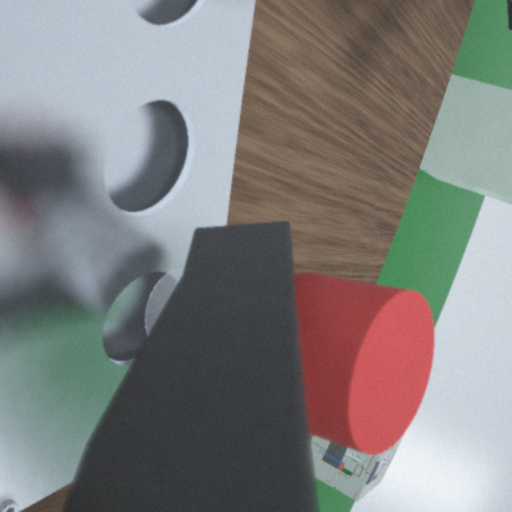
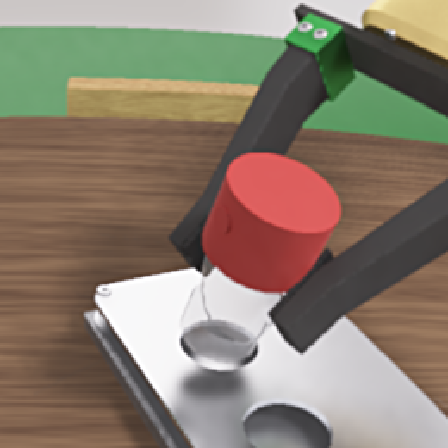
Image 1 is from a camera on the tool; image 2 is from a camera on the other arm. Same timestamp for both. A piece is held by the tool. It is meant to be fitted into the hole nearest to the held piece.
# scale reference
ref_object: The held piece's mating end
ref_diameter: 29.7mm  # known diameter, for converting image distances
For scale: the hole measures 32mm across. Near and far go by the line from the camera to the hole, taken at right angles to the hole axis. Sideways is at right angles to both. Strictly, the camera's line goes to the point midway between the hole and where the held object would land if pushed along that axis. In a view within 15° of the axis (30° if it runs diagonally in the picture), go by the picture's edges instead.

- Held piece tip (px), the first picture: (183, 312)
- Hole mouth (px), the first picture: (143, 319)
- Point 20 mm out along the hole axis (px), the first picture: (190, 350)
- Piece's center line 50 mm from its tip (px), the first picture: (322, 354)
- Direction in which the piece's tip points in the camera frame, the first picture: [-0.77, -0.04, 0.64]
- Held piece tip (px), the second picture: (217, 332)
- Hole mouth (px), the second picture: (219, 343)
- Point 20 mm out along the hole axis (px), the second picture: (225, 301)
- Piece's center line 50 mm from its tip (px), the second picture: (263, 236)
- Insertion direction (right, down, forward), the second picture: [-0.06, 0.76, 0.65]
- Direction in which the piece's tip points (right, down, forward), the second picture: [-0.24, 0.58, 0.78]
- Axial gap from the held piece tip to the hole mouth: 1.11 cm
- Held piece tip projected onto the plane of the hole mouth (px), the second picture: (213, 355)
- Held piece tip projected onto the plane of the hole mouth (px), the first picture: (158, 296)
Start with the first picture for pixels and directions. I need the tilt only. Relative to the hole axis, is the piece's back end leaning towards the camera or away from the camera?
Towards
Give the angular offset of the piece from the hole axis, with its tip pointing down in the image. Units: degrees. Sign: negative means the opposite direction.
+9
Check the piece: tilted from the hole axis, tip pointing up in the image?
No
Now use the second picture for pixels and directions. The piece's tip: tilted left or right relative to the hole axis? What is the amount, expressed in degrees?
Left, 12°
